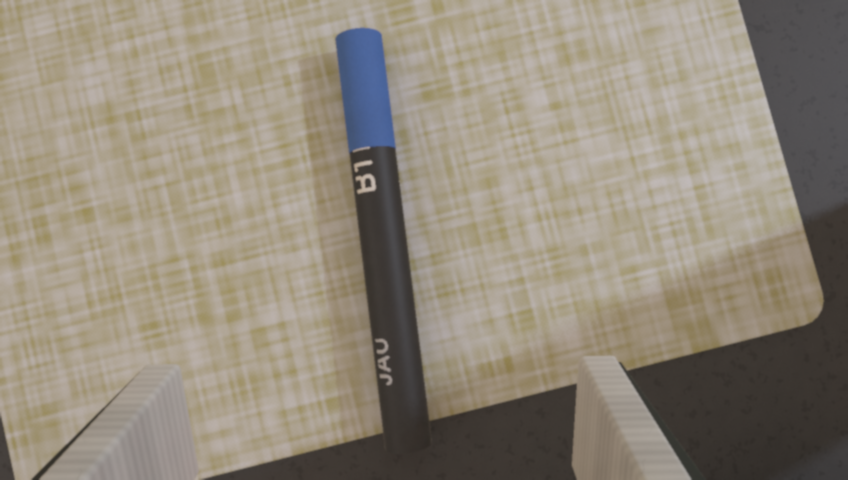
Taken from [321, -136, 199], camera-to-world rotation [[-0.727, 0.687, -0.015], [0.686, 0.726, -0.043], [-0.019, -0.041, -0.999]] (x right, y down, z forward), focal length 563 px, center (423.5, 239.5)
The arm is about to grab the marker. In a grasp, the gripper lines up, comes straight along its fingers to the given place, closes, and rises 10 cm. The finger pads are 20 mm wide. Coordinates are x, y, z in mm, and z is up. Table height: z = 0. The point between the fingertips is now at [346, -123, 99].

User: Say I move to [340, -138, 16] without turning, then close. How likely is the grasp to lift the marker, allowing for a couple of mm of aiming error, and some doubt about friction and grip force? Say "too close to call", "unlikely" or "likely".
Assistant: too close to call

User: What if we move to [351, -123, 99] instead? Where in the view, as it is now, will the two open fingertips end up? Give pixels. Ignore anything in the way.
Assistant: [171, 438] and [554, 432]

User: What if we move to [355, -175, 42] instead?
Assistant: [131, 248] and [371, 242]
